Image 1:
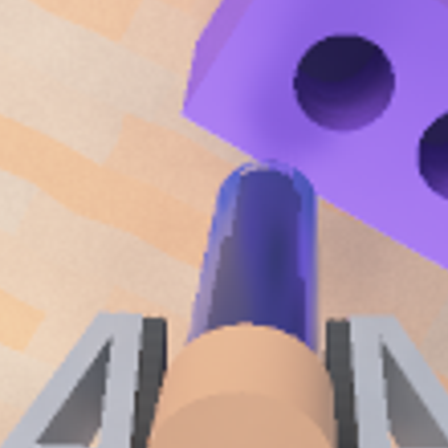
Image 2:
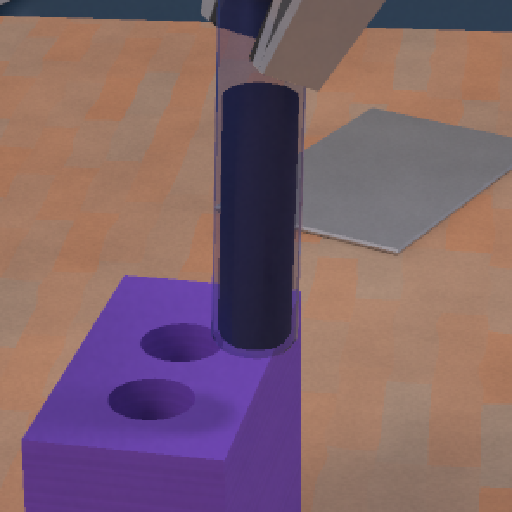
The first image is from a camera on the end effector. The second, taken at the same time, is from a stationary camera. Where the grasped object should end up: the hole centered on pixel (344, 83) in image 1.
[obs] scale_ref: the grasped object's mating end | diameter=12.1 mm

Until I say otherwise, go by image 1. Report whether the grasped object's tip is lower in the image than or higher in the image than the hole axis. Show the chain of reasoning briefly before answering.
Tip at (266, 205), hole at (344, 83)
Gap along the axis ≈ 12.0 mm
Pushed straight in, it lands at (266, 177)
Its miss has a component of 94.3 px down in the image
Scale that way ≈ 7.66 px/mm
Offset = 94.3 / 7.66 = 12.3 mm
Final answer: Lower

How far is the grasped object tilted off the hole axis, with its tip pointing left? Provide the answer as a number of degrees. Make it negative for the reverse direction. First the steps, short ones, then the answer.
Tip at (266, 205)
50 mm back along its center line: (249, 385)
If it were straight, that would be at (272, 375)
The difference has a component of 23.1 px left
At about 11.68 px/mm, that's 23.1 / 11.68 = 2.0 mm
Its rear end leans asin(2.0 / 50) = 2° that way, so its tip points right
Final answer: -2

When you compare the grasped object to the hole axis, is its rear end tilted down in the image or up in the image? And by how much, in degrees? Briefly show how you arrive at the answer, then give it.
Tip at (266, 205)
50 mm back along its center line: (249, 385)
If it were straight, that would be at (272, 375)
The difference has a component of 9.6 px down in the image
At about 10.38 px/mm, that's 9.6 / 10.38 = 0.9 mm
Its rear end leans asin(0.9 / 50) = 1° that way, so its tip points up in the image
Final answer: Down, 1°

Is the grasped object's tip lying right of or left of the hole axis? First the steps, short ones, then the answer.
Tip at (266, 205), hole at (344, 83)
Gap along the axis ≈ 12.0 mm
Pushed straight in, it lands at (266, 177)
Its miss has a component of 77.8 px left
Scale that way ≈ 7.98 px/mm
Offset = 77.8 / 7.98 = 9.7 mm
Final answer: Left
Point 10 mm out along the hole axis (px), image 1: (349, 101)
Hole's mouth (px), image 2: (151, 398)
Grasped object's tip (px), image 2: (254, 339)
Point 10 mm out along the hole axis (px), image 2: (150, 336)
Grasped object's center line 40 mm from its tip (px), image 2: (261, 75)
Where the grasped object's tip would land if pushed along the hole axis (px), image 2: (254, 415)

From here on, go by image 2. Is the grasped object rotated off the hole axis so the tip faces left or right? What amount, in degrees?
Left, 2°

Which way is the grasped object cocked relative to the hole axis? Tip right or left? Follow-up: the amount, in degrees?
Left, 2°
